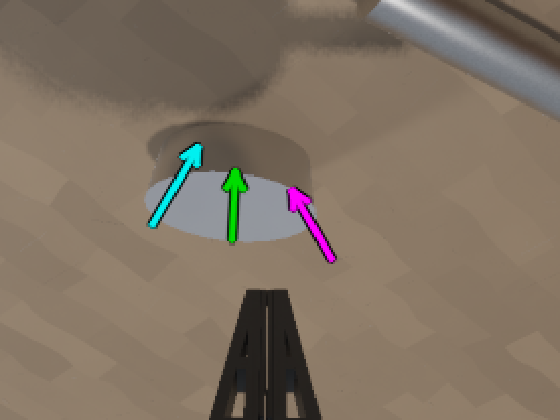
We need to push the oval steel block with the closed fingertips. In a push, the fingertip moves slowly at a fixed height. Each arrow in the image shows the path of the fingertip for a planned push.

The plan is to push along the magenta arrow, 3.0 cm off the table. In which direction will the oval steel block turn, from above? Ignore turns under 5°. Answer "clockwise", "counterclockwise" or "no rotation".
counterclockwise
